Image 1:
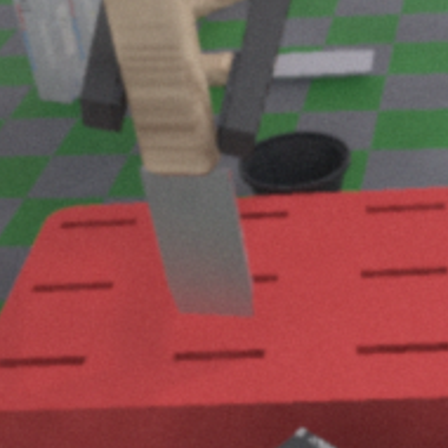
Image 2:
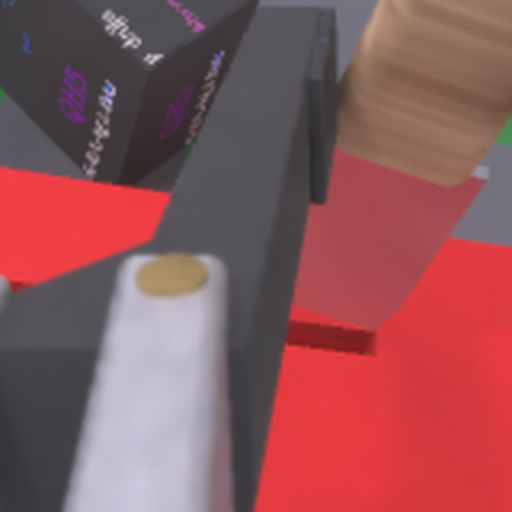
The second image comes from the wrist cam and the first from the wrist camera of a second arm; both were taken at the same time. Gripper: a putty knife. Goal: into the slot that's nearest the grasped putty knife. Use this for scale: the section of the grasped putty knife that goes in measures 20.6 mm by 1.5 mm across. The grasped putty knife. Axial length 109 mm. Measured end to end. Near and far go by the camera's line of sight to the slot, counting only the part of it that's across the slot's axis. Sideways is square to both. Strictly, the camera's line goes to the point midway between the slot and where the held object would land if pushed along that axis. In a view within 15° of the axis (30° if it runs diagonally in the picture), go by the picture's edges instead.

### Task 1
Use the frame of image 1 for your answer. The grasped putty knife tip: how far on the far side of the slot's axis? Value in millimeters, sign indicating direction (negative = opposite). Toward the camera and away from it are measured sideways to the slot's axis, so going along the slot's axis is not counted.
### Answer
1.3
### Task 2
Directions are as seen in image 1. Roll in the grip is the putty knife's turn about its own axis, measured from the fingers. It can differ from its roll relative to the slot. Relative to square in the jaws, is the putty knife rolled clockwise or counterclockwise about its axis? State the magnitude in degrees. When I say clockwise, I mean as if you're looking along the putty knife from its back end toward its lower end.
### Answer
11° clockwise
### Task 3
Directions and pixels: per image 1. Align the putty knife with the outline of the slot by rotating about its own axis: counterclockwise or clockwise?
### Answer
Counterclockwise
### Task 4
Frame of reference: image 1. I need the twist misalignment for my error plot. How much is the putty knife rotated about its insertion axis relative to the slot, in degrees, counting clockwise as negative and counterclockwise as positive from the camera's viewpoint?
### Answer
-10°
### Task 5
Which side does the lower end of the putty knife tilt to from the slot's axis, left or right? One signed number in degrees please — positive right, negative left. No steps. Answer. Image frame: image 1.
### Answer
1
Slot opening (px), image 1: (219, 355)
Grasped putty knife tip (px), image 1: (216, 314)
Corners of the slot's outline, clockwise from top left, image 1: (174, 352), (265, 348), (264, 358), (172, 361)
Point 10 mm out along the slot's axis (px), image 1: (212, 322)
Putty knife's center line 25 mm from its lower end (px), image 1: (197, 226)
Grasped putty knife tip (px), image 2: (303, 305)
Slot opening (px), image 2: (292, 332)
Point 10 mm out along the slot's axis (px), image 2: (310, 299)
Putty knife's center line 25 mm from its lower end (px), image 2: (358, 210)
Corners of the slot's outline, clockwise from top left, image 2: (208, 308), (376, 331), (375, 356), (205, 333)
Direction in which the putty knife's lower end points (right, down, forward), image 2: [-0.31, 0.61, 0.73]
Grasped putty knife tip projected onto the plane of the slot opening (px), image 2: (284, 343)
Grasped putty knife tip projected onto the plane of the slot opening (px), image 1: (223, 350)
